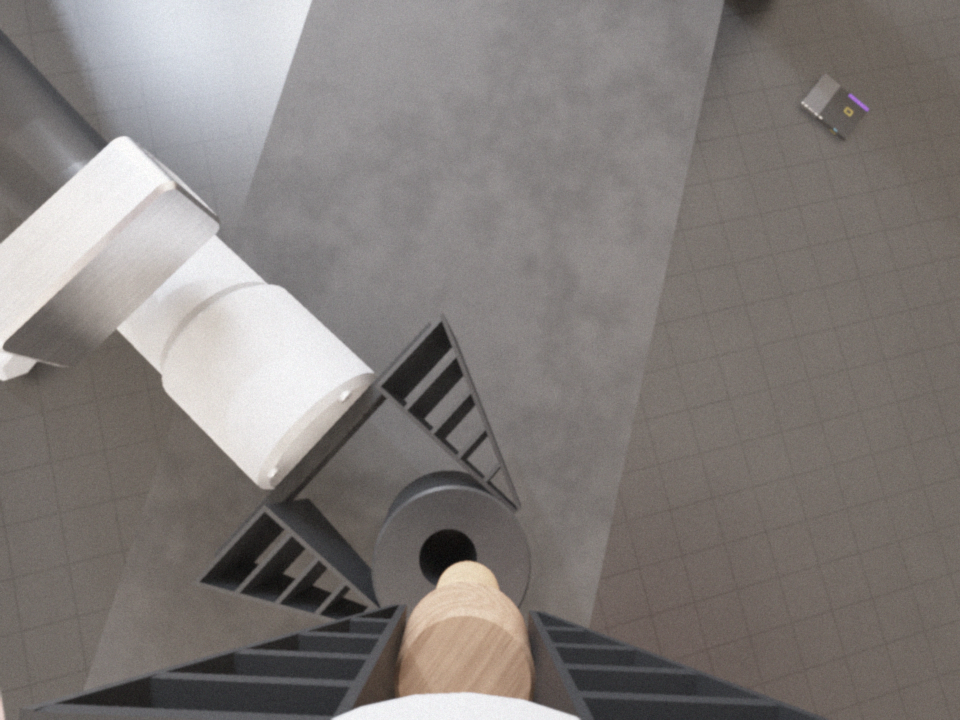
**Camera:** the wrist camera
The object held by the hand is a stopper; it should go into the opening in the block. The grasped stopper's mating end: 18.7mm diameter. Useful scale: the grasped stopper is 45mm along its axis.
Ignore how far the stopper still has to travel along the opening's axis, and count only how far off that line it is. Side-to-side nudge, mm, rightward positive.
-4 mm

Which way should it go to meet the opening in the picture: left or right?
Left

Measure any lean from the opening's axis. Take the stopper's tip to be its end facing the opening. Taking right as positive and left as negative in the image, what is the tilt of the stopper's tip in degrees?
5°

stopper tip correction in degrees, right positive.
-5

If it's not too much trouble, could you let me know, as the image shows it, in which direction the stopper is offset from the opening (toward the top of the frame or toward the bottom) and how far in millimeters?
Toward the top of the frame, 1 mm

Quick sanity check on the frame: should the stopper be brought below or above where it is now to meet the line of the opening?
Below

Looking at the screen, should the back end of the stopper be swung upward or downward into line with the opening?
upward

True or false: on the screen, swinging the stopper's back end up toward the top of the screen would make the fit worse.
False

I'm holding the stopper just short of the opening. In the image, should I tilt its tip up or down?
Down
